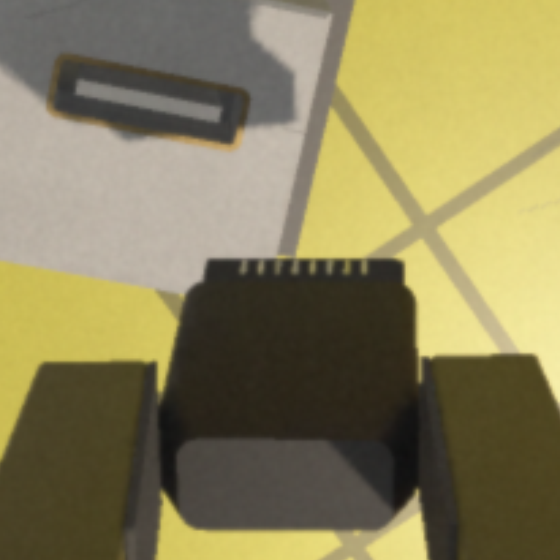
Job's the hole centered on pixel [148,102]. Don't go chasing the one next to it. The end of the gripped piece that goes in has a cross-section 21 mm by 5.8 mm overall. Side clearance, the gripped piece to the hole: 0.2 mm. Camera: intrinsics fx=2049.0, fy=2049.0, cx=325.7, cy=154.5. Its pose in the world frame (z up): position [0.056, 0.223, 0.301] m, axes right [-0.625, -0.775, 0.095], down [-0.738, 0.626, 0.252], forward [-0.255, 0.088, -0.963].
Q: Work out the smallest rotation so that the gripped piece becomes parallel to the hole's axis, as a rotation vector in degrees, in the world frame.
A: [10, 1, 0]
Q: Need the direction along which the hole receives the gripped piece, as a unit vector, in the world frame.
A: [0.00, 0.00, -1.00]
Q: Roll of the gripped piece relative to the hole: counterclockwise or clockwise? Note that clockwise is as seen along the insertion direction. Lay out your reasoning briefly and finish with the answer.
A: Across its tip, its midline runs from (206, 282) to (404, 283)
Matched to the hole, that would run from (208, 261) to (401, 304)
So it's rolled about 14° counterclockwise
Final answer: counterclockwise
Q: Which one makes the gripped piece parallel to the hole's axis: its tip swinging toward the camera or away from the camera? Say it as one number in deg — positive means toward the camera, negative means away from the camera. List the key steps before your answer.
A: Tip at (305, 282)
30 mm back along its center line: (291, 419)
If it were straight, that would be at (333, 384)
The difference has a component of 29.3 px away from the camera
At about 10.11 px/mm, that's 29.3 / 10.11 = 2.9 mm
Its back end leans asin(2.9 / 30) = 6° that way, so its tip points toward the camera
Final answer: -6
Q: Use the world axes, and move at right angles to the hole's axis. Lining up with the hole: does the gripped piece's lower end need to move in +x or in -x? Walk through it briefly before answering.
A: Move right ≈ -13.6 mm, along [-0.50, -0.87, 0.00]
Move away from the camera ≈ -16.6 mm, along [-0.87, 0.50, 0.00]
x: -13.6 × -0.5 + -16.6 × -0.87 = 21.2 mm
Final answer: +x
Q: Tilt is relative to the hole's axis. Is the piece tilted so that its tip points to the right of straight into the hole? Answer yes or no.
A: yes
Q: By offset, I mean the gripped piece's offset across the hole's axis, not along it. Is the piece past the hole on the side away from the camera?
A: Yes
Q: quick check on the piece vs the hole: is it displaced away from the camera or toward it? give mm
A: away from the camera, 16.6 mm
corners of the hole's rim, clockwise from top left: (62, 58), (245, 95), (233, 146), (51, 110)
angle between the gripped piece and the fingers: 5°
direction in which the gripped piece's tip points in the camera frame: [0.03, -0.36, 0.93]
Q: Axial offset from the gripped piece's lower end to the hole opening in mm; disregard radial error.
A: Hard to tell when looking along the axis: probably 16 to 40 mm. A side view would help.
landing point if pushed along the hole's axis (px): (288, 219)
